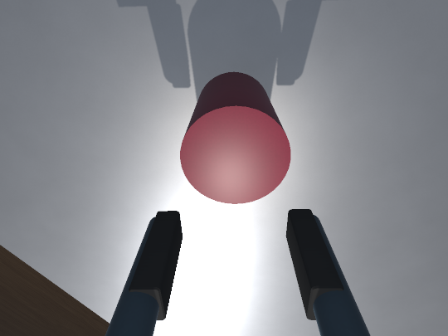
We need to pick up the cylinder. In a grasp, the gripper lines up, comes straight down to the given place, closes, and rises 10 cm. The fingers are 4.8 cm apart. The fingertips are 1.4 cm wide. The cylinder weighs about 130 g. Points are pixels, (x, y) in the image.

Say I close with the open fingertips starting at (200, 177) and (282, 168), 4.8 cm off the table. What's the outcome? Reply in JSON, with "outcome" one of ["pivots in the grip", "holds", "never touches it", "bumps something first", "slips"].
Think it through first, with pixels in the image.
Way in: clear.
The fingers overlap it by 2.8 cm from their tips.
They meet a corner or a slope.
That's too steep for friction to hold.
Answer: {"outcome": "slips"}
